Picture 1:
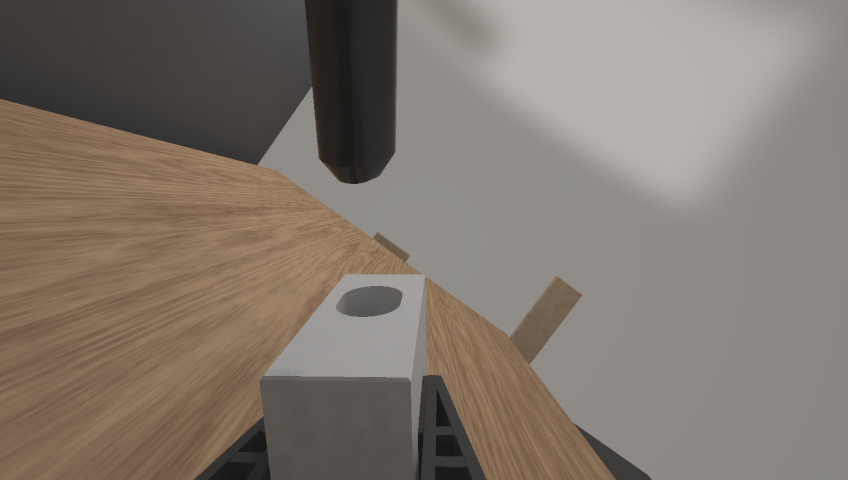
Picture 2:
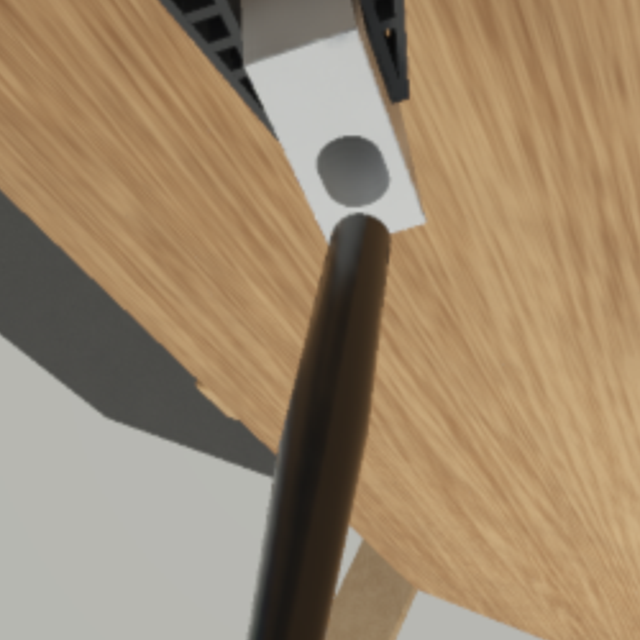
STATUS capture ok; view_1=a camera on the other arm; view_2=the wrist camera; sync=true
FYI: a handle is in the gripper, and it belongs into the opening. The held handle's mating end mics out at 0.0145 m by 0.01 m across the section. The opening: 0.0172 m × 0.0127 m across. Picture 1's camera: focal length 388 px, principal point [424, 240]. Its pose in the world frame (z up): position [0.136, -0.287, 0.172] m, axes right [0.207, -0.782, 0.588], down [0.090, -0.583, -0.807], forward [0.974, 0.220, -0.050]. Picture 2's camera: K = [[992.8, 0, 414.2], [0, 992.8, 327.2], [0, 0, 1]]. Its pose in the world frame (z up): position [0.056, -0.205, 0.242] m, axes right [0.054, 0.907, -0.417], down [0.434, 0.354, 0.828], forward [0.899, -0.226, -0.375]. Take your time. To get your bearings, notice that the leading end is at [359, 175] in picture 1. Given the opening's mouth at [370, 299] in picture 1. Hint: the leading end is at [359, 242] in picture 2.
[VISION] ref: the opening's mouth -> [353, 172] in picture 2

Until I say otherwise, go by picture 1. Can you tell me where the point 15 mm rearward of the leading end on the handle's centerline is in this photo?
[356, 85]
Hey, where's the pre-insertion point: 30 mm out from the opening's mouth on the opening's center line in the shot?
[363, 148]
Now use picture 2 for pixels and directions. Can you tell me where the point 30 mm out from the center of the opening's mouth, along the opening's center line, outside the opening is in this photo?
[370, 281]
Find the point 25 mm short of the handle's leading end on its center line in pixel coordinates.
[346, 314]
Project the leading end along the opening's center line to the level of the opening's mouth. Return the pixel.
[345, 153]
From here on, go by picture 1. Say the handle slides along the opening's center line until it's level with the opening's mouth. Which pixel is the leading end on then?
[365, 308]
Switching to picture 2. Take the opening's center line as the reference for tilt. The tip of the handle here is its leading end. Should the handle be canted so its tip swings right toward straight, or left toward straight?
Left
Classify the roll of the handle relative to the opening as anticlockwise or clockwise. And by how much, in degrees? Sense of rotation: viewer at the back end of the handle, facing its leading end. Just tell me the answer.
31° clockwise
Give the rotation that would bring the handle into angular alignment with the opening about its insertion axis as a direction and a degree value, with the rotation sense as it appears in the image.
anticlockwise 31 deg
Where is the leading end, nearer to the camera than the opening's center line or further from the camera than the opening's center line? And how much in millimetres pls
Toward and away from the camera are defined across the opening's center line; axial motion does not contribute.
4.7 mm nearer
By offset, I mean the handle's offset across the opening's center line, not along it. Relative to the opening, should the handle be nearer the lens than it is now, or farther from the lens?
Farther
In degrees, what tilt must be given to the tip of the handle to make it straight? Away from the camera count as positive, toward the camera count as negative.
-17°
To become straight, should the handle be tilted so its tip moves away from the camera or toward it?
It should be tilted so its tip moves toward the camera.
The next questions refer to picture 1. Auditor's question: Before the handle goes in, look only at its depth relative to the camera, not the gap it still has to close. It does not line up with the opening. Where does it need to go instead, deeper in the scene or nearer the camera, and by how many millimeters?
Deeper in the scene, 4.6 mm
